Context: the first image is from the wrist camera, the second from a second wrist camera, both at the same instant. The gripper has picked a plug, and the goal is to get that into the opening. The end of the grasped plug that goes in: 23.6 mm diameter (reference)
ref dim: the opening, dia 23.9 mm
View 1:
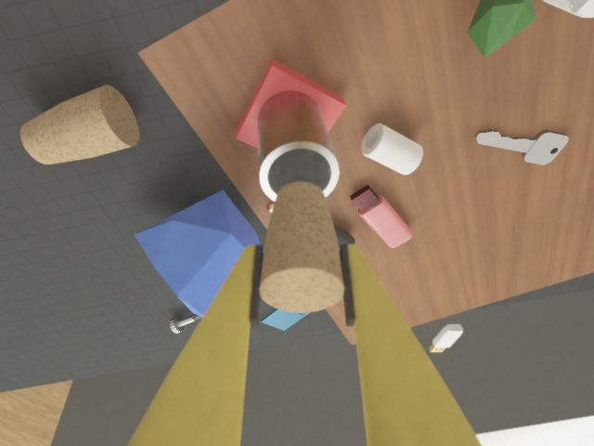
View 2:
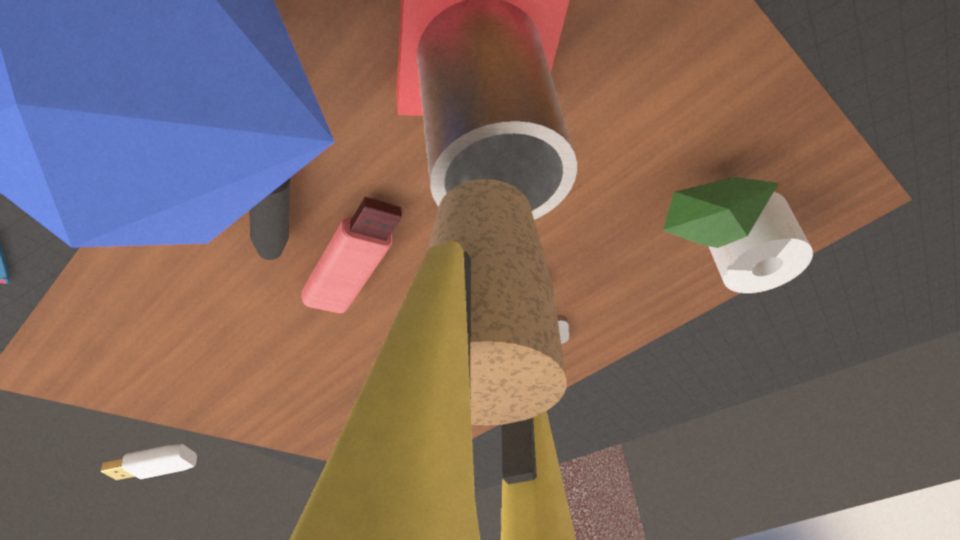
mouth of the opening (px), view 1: (299, 176)
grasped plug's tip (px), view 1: (300, 200)
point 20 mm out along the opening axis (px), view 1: (305, 212)
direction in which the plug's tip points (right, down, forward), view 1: [0.00, -0.76, 0.65]
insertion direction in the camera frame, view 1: [-0.10, -0.70, 0.71]
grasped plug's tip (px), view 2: (484, 214)
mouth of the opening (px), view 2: (504, 179)
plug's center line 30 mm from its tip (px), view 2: (486, 342)
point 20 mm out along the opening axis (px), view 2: (519, 257)
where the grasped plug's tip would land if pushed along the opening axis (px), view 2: (479, 186)
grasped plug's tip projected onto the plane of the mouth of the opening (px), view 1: (298, 187)
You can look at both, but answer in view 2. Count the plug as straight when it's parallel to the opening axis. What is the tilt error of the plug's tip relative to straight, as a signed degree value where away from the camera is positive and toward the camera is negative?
+4.2°
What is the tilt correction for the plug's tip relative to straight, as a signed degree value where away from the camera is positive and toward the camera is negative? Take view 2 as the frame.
-4.2°
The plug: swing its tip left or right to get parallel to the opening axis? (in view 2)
left
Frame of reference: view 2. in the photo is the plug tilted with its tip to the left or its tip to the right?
right
